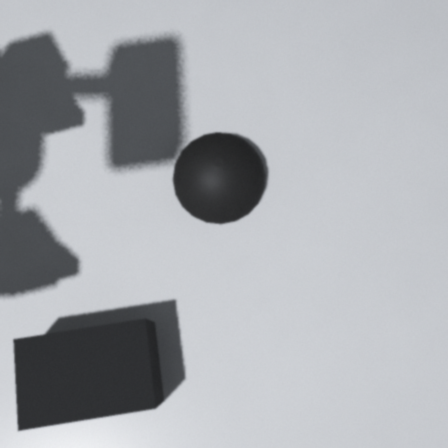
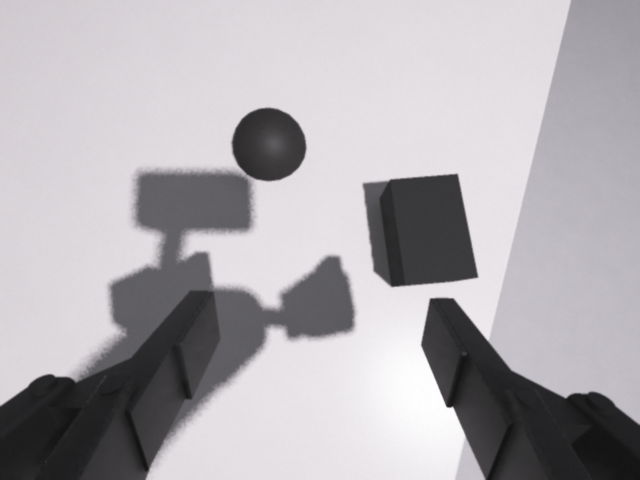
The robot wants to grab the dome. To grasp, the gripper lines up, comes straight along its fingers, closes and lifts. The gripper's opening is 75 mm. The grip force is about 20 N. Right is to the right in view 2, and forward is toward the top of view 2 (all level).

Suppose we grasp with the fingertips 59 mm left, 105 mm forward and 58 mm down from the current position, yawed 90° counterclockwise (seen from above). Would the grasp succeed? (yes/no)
no
